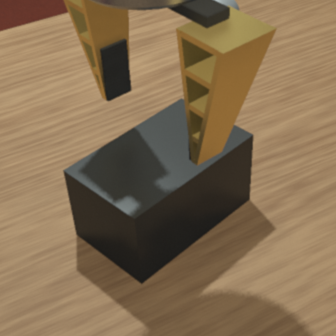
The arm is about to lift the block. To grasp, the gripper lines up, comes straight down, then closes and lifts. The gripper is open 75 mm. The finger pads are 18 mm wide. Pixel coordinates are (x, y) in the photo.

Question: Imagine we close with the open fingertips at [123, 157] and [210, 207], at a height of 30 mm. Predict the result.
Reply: It's held firmly, and lifts cleanly.
